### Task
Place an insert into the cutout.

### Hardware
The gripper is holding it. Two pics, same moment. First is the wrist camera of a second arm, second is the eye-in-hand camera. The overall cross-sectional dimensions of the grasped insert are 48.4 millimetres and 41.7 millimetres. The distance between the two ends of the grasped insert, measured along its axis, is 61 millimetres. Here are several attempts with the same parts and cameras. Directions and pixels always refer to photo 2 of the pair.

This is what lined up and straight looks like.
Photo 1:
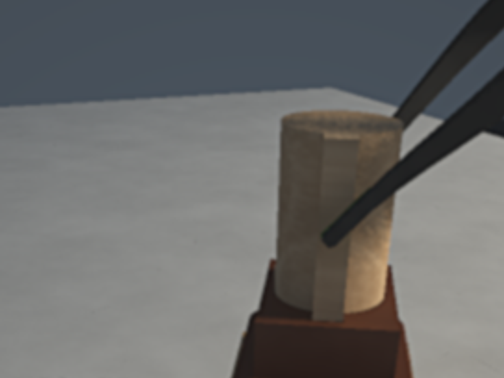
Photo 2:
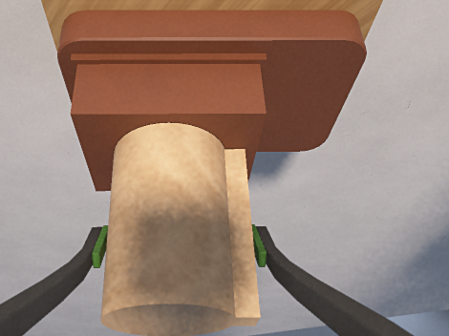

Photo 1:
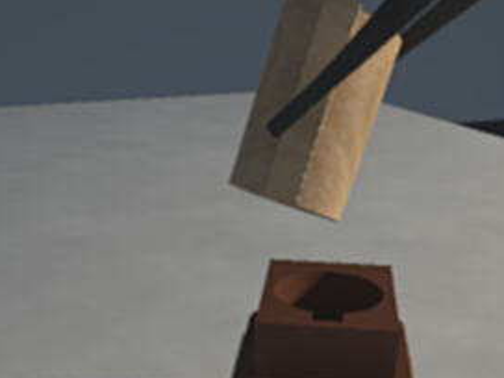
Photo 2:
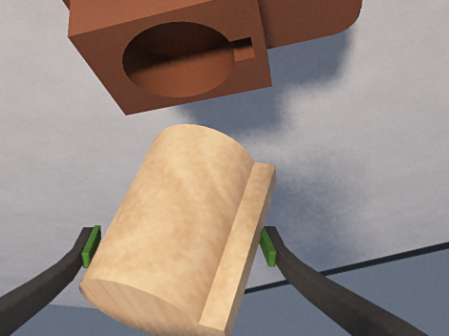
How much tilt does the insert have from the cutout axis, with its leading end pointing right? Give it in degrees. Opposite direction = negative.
21

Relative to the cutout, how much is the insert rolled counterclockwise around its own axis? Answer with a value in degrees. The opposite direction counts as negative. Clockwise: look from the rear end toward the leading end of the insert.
-2

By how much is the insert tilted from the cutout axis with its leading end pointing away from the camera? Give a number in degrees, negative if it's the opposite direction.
12
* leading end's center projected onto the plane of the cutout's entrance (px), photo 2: (199, 90)
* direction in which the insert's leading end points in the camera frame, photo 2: [0.34, -0.79, 0.52]

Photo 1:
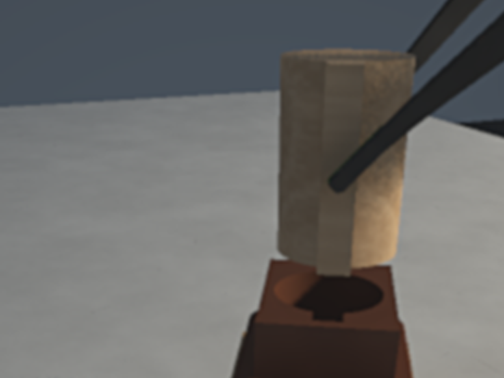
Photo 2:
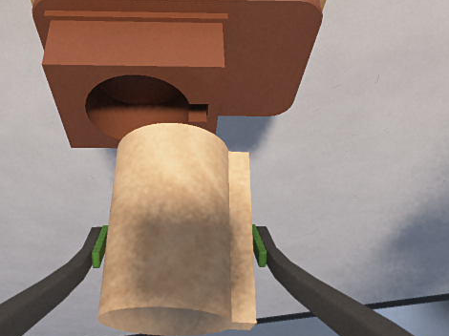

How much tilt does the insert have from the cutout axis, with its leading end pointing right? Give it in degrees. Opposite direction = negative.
1

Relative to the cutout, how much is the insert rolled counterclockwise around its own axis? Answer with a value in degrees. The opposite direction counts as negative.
-2

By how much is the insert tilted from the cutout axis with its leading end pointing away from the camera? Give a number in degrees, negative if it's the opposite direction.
-1
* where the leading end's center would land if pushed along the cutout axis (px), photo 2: (173, 110)
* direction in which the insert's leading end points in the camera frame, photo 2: [0.03, -0.89, 0.46]

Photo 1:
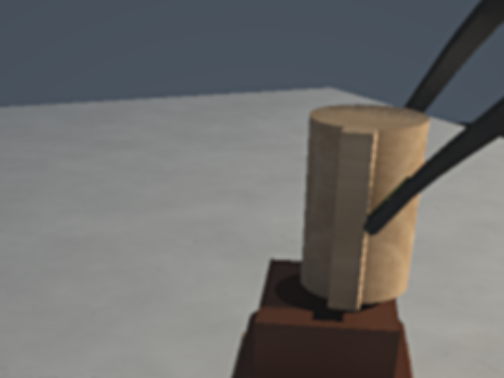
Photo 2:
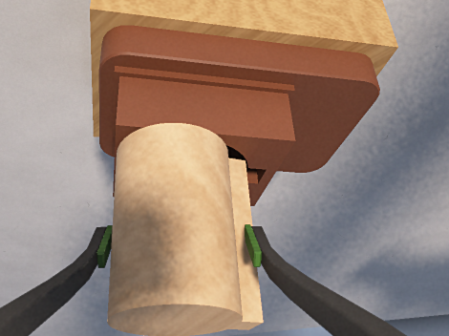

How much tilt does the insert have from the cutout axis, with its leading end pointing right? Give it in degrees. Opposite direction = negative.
-1

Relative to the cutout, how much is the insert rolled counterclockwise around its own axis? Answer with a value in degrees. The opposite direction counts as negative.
-9

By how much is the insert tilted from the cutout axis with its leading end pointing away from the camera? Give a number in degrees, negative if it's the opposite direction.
0
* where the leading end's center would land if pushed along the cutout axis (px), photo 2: (172, 156)
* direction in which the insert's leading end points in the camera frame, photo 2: [-0.03, -0.88, 0.48]
